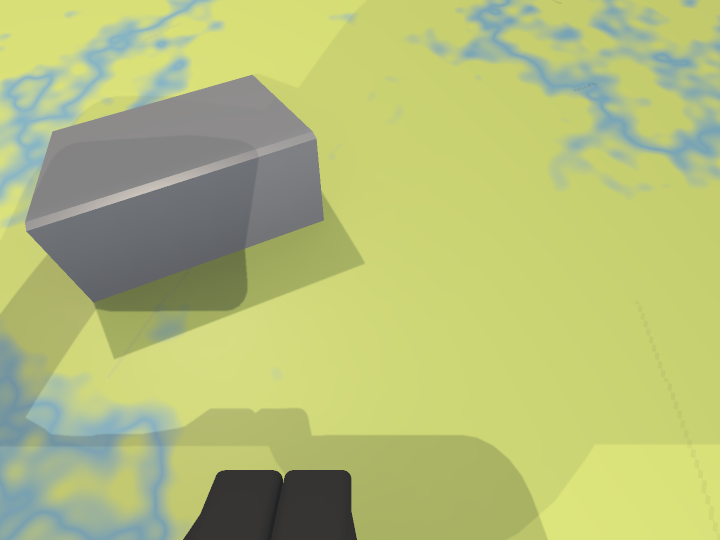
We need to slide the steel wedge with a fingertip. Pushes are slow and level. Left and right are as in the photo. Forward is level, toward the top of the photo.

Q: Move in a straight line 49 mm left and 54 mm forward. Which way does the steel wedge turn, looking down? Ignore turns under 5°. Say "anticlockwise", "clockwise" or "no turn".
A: clockwise
